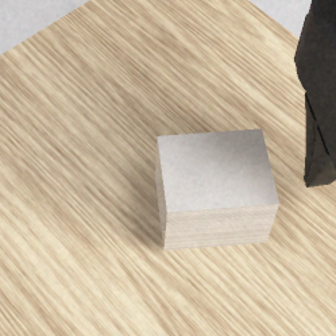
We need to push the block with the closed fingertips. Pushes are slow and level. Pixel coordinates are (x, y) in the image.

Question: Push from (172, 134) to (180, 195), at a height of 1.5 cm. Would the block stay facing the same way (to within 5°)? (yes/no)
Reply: no
